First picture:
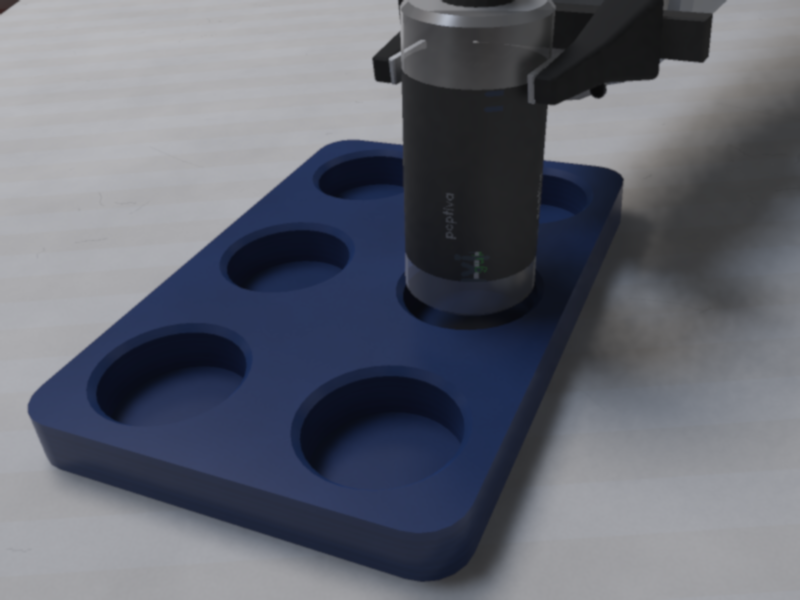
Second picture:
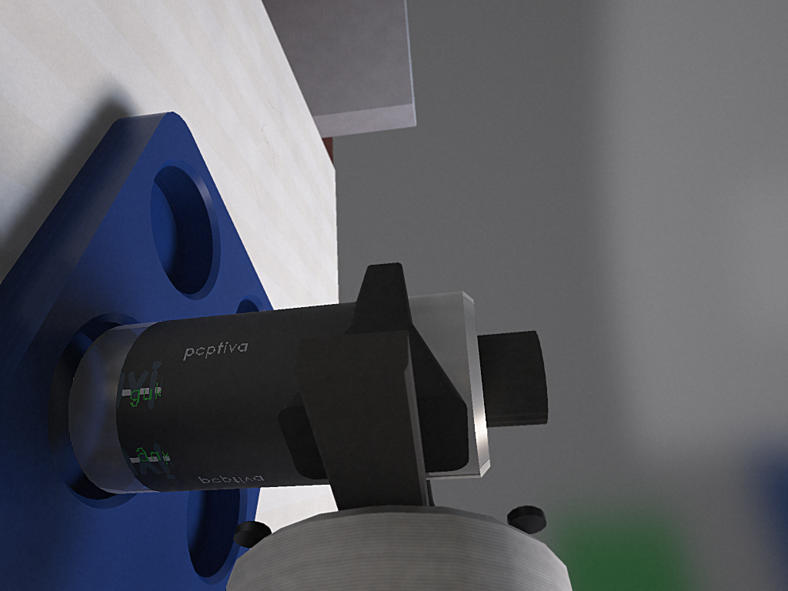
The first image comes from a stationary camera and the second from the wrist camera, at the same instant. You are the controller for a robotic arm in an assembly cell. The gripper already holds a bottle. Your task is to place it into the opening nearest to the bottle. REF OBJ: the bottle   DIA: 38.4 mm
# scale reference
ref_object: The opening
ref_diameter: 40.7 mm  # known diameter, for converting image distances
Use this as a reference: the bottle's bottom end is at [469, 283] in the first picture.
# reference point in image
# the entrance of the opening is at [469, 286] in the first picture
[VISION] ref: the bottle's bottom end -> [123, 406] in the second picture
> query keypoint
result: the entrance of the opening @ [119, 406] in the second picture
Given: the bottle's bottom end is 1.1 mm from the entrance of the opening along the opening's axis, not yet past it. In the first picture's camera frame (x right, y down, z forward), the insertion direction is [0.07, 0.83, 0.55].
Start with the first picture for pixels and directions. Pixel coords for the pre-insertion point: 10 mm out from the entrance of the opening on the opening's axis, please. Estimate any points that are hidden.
[468, 258]

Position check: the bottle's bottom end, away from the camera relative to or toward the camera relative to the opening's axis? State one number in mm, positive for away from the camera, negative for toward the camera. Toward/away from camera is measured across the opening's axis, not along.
0.1

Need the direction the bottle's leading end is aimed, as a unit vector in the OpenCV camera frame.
[0.02, 0.84, 0.54]

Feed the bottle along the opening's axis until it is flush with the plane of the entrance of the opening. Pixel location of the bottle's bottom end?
[469, 286]

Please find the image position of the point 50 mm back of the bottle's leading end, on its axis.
[473, 125]

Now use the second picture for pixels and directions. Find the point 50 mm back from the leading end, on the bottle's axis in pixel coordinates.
[328, 392]

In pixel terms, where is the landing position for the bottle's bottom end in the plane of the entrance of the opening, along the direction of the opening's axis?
[119, 407]

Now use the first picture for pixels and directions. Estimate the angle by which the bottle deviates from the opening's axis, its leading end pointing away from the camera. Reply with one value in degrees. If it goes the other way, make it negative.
-1

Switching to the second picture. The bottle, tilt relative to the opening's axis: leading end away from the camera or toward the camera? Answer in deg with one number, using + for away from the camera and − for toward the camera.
3

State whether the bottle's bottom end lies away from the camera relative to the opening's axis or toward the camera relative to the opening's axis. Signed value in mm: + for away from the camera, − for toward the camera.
-0.1
